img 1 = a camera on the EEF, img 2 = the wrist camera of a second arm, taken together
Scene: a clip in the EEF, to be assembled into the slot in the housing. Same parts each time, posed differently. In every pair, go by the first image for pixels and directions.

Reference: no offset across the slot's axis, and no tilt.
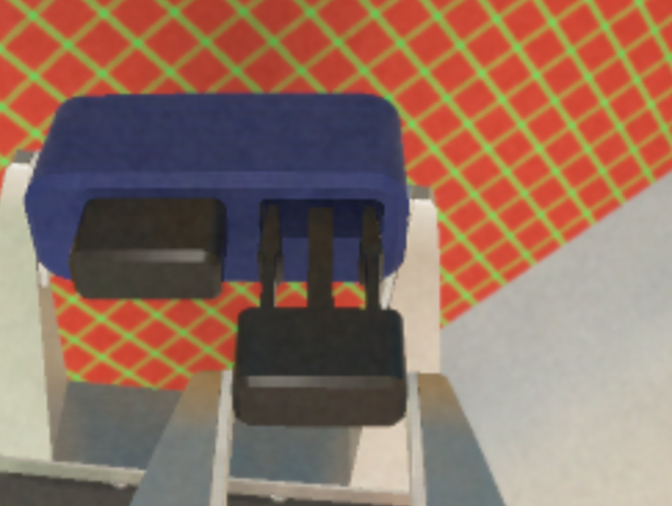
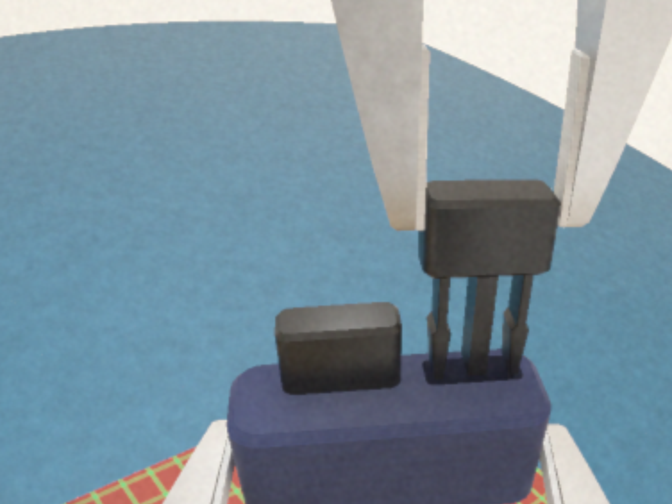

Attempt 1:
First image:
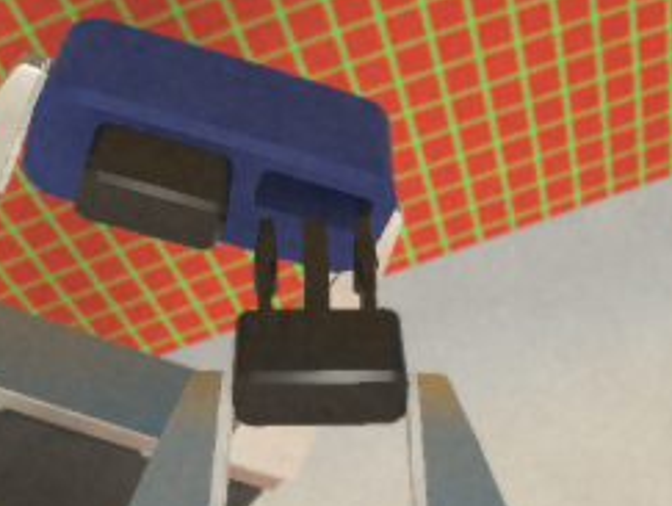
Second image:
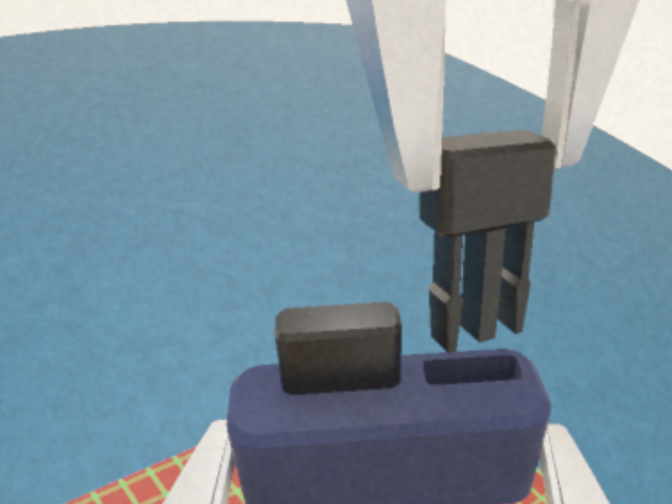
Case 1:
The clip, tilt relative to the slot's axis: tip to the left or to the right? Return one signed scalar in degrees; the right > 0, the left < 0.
-2
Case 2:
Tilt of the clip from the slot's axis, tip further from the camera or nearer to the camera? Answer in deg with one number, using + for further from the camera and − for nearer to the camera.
5
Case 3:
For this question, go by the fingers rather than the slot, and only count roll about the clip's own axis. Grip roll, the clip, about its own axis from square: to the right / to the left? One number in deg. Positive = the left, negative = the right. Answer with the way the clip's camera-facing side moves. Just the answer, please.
0
